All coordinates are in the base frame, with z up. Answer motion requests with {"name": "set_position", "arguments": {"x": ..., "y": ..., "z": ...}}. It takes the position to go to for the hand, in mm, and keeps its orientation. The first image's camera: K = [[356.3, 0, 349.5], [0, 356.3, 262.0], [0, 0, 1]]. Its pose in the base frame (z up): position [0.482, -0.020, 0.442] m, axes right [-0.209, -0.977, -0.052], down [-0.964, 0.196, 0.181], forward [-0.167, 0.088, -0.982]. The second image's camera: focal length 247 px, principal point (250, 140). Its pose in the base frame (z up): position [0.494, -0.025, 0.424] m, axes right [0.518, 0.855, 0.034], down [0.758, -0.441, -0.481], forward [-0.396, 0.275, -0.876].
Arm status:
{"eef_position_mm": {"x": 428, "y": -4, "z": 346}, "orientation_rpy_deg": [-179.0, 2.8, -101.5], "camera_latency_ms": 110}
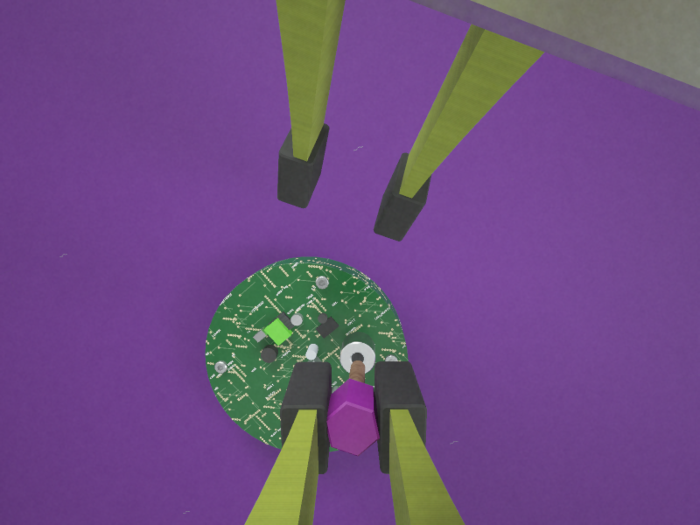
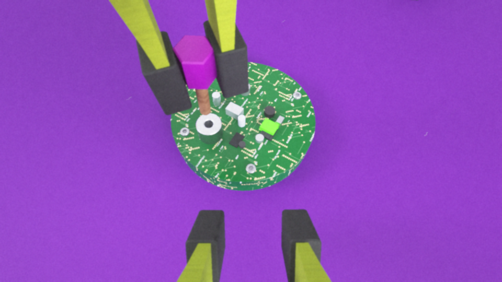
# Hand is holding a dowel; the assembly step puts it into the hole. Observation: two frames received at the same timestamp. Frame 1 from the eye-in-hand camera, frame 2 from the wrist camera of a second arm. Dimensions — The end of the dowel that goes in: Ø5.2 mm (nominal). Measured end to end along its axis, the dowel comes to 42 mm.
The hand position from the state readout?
{"x": 428, "y": -4, "z": 346}
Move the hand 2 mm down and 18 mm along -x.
{"name": "set_position", "arguments": {"x": 410, "y": -4, "z": 344}}
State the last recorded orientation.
[-179.0, 2.8, -101.5]
